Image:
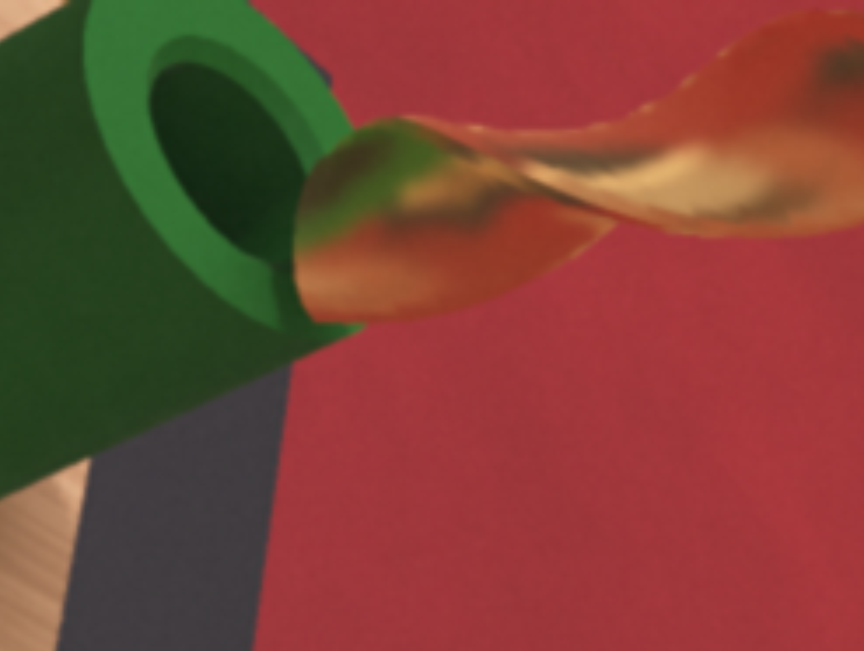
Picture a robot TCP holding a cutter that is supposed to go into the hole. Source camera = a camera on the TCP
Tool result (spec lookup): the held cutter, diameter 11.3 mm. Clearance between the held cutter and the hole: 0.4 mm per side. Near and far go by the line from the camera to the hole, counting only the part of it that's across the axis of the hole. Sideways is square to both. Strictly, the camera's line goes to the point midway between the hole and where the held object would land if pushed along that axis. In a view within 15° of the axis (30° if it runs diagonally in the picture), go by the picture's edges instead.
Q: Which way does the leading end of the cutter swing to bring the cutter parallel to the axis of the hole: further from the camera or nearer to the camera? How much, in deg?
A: Nearer, 6°
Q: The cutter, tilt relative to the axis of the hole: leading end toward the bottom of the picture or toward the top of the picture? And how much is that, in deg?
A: Up, 9°
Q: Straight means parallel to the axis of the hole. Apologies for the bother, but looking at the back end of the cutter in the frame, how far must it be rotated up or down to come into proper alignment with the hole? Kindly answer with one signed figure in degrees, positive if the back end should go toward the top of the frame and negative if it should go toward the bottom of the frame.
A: +9°
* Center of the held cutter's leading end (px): (328, 237)
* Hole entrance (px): (248, 156)
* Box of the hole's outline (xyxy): [162, 55, 328, 256]
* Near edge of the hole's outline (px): (191, 182)
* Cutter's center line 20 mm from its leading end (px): (599, 173)
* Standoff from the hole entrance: 2.7 mm
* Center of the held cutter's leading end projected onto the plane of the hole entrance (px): (295, 253)
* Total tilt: 11°
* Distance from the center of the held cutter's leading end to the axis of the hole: 5.9 mm
